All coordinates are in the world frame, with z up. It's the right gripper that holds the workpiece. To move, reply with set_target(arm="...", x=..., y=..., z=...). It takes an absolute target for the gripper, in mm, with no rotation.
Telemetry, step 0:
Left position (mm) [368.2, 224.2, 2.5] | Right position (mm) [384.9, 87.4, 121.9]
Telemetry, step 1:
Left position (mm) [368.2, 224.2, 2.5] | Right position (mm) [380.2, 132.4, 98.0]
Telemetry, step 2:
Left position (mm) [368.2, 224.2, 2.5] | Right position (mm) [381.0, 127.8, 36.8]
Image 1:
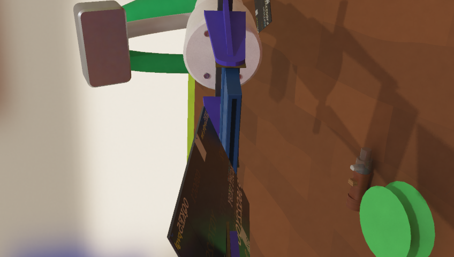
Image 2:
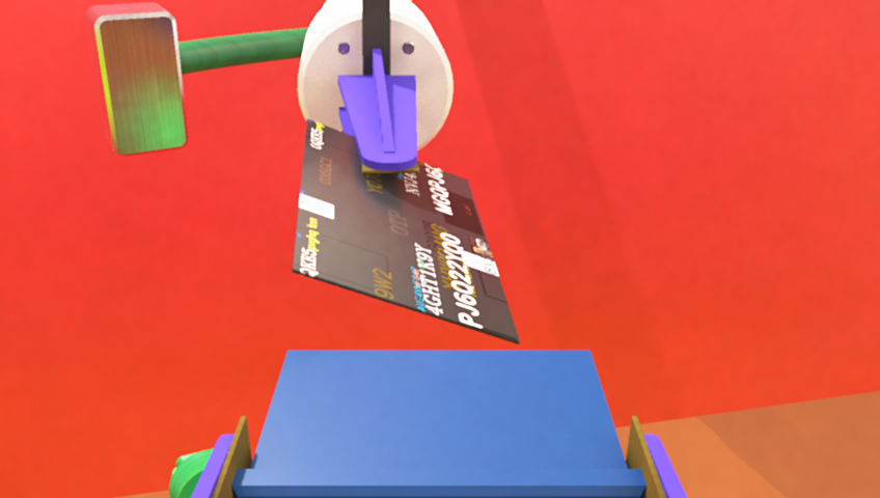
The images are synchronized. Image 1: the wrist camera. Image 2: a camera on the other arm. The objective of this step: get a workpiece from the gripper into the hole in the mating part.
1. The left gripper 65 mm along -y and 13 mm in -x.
set_target(arm="left", x=355.2, y=159.2, z=2.5)
